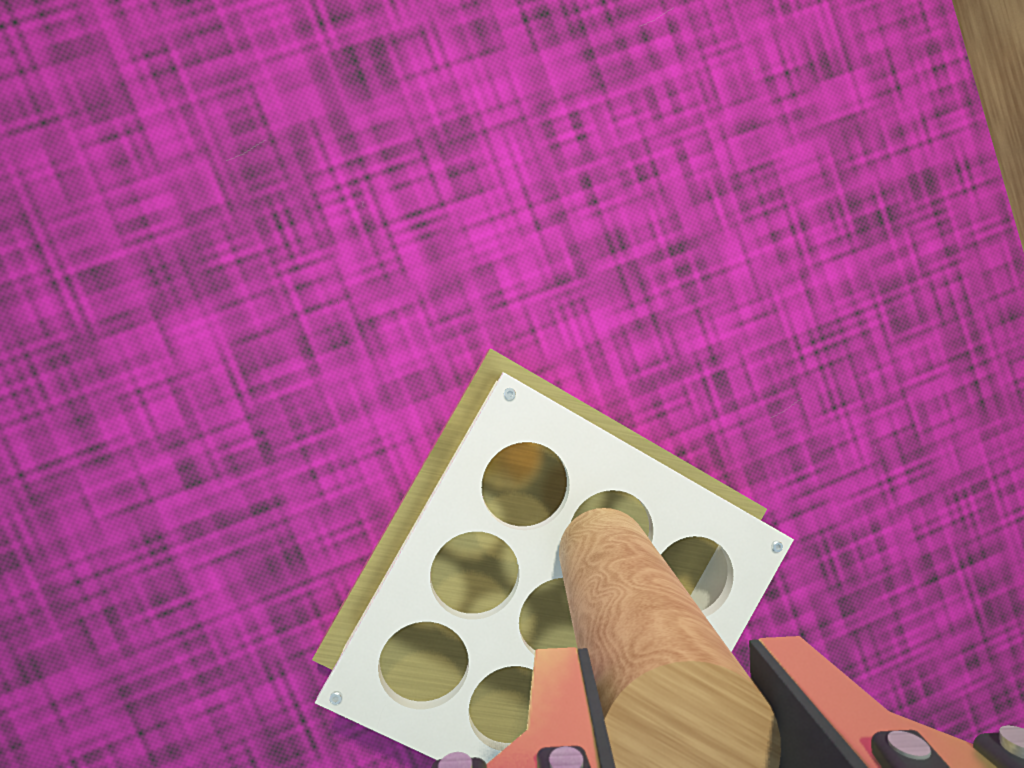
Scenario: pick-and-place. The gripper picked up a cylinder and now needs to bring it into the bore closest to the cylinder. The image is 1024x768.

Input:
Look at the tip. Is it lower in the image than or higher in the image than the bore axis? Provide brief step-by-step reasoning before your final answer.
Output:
Tip at (603, 552), bore at (611, 533)
Gap along the axis ≈ 8.7 mm
Pushed straight in, it lands at (596, 543)
Its miss has a component of 9.9 px down in the image
Scale that way ≈ 2.65 px/mm
Offset = 9.9 / 2.65 = 3.7 mm
Final answer: lower

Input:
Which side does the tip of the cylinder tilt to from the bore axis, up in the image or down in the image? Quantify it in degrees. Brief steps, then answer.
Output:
Tip at (603, 552)
50 mm back along its center line: (635, 624)
If it were straight, that would be at (658, 622)
The difference has a component of 0.8 px down in the image
At about 3.78 px/mm, that's 0.8 / 3.78 = 0.2 mm
Its rear end leans asin(0.2 / 50) = 0° that way
Final answer: 0°

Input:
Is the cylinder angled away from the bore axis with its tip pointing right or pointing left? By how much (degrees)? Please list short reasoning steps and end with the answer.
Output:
Tip at (603, 552)
50 mm back along its center line: (635, 624)
If it were straight, that would be at (658, 622)
The difference has a component of 23.3 px left
At about 3.73 px/mm, that's 23.3 / 3.73 = 6.2 mm
Its rear end leans asin(6.2 / 50) = 7° that way, so its tip points right
Final answer: right, 7°

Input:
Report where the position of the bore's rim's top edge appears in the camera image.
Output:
(611, 490)

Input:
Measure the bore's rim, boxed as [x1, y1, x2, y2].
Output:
[569, 490, 653, 576]

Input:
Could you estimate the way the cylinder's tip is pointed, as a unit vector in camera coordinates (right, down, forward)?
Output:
[0.01, -0.05, 1.00]

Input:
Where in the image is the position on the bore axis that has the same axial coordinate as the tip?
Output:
(618, 541)
